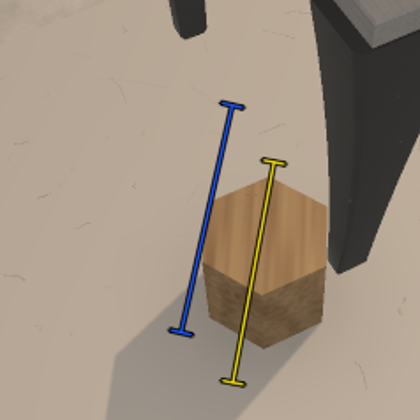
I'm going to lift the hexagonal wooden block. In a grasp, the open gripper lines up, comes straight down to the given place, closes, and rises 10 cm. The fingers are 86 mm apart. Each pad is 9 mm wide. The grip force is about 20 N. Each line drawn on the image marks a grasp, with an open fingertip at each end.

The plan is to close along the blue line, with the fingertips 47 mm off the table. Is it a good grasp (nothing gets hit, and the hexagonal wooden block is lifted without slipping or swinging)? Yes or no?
No
